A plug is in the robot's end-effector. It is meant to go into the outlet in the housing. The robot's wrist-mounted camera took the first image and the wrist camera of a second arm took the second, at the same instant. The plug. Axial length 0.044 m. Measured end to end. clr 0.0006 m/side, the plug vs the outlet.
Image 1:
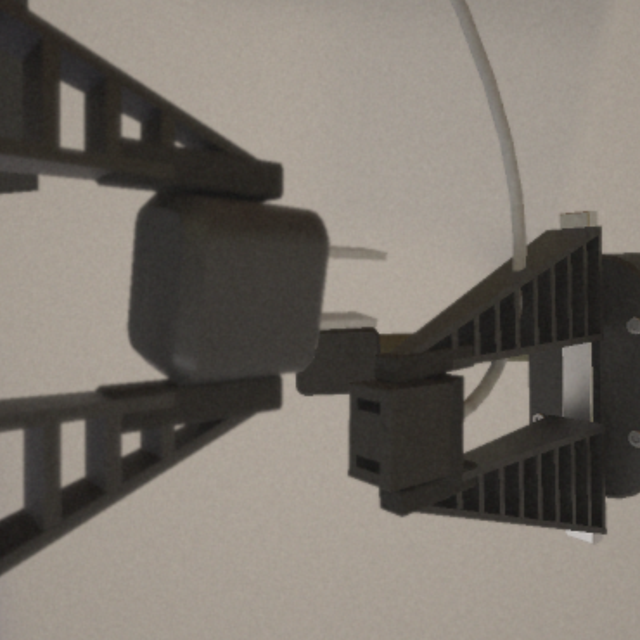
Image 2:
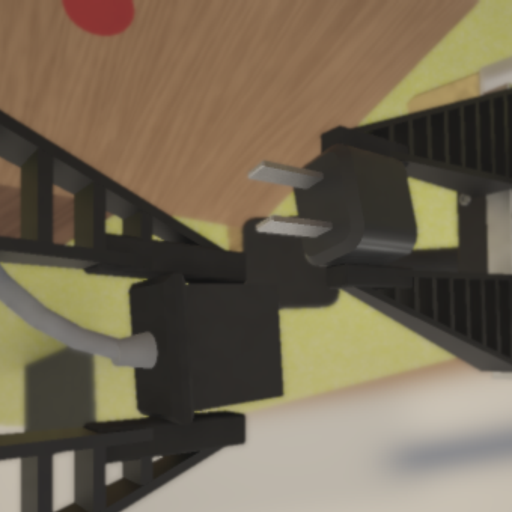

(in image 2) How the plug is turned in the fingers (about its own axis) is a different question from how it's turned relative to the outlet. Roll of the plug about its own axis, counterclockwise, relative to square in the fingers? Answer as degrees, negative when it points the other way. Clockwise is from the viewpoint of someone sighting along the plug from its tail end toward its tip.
-10.8

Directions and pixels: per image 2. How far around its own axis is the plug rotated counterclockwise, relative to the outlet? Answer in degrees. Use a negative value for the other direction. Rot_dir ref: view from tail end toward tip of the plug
-10.8

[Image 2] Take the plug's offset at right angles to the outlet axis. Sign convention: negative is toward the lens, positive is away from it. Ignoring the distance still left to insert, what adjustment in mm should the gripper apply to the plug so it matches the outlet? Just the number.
-15.1

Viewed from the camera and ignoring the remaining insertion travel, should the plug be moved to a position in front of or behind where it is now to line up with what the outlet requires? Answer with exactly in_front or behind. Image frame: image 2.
in_front
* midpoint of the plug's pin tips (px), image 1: (372, 286)
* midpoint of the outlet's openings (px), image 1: (368, 435)
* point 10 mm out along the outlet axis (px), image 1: (332, 442)
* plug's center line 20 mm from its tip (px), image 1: (287, 286)
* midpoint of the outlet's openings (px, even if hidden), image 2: (261, 340)
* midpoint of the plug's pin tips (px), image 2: (259, 195)
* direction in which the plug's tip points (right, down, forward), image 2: [-0.77, 0.06, -0.64]
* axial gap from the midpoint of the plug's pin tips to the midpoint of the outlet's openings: 9.8 mm
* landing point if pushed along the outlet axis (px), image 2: (222, 190)
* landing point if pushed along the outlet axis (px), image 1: (406, 287)

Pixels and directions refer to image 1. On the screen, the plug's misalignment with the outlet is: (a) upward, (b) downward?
(a) upward

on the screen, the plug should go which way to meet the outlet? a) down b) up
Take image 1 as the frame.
a
